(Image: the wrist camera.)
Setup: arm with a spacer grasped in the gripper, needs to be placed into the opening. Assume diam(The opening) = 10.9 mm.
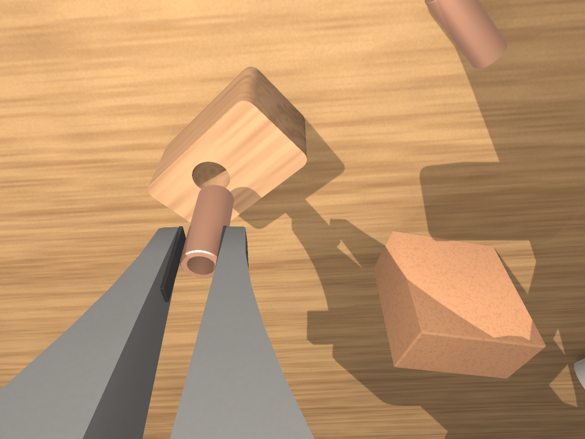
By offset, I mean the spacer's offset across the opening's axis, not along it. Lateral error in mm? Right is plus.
3 mm
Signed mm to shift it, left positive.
3 mm
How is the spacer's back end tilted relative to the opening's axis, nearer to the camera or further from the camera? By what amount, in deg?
1 degree further
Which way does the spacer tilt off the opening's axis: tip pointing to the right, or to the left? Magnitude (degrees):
0 degrees
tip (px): (216, 198)
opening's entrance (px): (211, 177)
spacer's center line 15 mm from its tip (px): (207, 238)
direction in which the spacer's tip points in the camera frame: [0.00, -0.68, 0.74]
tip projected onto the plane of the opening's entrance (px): (220, 177)
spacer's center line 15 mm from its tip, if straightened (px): (207, 237)
